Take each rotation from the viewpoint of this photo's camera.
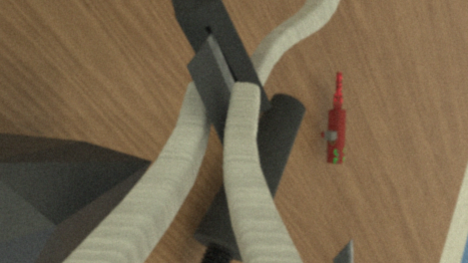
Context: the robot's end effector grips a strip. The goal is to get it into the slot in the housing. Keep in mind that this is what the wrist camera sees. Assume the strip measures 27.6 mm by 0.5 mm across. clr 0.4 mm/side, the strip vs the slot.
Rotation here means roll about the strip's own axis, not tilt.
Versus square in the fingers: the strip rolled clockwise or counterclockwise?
Counterclockwise
